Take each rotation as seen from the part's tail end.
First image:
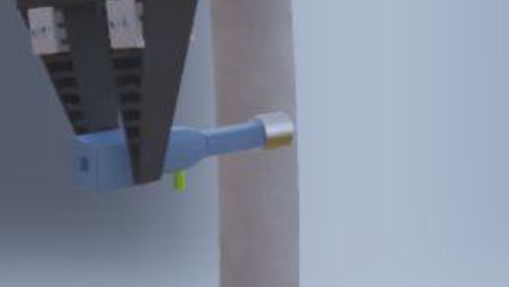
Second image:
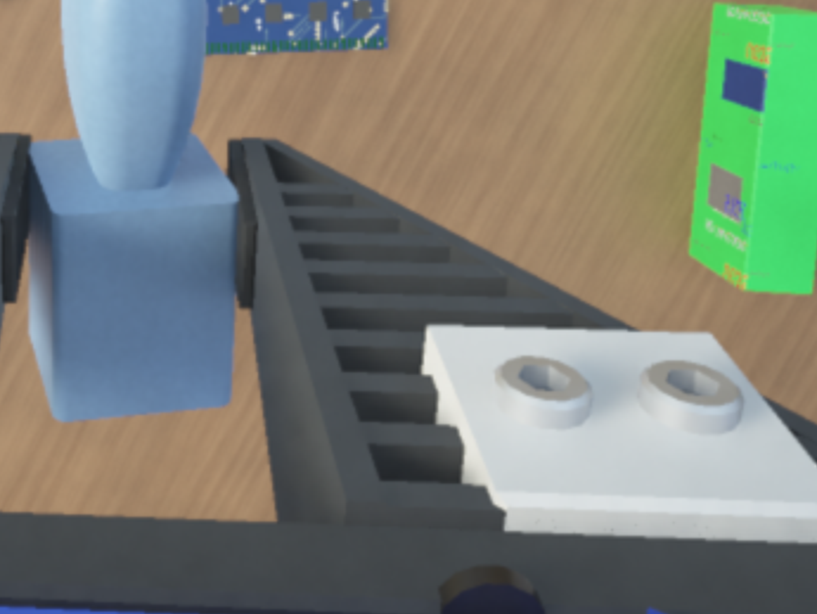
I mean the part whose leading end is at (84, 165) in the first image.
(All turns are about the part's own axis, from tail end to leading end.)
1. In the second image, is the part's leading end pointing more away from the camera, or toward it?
Away

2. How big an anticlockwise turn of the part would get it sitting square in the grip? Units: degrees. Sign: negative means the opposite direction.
-13
